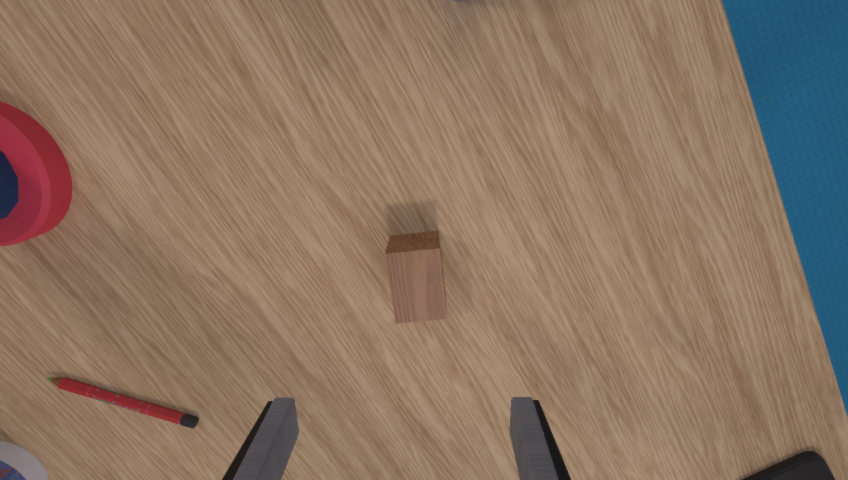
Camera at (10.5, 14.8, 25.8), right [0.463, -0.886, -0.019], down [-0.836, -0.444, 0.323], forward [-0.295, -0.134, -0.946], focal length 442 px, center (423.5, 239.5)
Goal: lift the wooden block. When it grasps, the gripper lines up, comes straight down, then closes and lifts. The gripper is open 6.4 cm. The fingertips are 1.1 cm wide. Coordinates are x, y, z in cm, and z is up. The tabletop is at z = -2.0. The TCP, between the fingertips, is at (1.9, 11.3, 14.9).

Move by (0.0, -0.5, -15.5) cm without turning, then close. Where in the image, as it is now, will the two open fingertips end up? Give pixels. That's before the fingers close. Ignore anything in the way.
(375, 248) and (476, 247)

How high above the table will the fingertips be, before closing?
1.4 cm

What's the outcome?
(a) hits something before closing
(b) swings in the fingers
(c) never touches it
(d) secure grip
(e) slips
d
